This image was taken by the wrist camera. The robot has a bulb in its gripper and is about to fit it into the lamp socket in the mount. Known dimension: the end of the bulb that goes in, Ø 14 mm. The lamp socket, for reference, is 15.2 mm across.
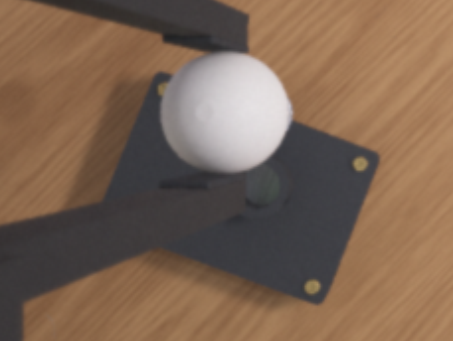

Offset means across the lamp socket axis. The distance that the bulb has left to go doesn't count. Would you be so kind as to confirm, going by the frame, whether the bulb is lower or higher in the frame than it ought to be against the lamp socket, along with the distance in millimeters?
Higher, 21.2 mm
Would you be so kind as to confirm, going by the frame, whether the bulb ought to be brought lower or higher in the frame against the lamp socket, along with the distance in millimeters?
Lower, 21.2 mm
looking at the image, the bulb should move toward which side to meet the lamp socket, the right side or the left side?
the left side
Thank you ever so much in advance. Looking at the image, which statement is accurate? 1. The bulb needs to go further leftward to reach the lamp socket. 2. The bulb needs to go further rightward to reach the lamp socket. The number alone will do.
1
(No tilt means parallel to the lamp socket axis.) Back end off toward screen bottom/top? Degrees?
Toward screen bottom, 2°
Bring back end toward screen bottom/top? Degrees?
Toward screen top, 2°
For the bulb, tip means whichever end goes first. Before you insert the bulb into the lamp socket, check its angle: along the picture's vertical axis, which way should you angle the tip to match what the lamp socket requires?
Down
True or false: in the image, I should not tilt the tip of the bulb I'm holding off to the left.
False
